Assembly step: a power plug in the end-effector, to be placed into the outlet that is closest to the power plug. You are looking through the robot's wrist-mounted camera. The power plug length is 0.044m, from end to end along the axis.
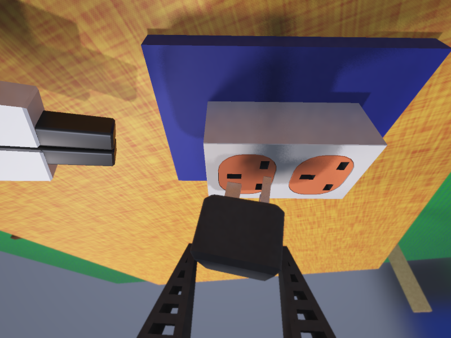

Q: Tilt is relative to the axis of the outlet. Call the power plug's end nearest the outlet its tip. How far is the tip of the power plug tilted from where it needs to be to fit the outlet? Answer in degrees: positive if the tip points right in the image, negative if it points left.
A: +12°
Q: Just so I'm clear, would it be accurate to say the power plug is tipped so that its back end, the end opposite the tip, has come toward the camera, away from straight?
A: No
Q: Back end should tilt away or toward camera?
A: toward
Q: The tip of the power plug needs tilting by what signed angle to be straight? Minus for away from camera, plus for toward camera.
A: -8°
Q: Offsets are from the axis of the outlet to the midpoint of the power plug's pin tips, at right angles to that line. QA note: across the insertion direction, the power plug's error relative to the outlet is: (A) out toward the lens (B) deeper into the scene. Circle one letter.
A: A
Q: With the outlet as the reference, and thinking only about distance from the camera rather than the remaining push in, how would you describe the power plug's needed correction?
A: Further from the camera
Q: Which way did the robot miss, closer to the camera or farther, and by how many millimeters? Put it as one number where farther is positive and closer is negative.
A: -5.7 mm
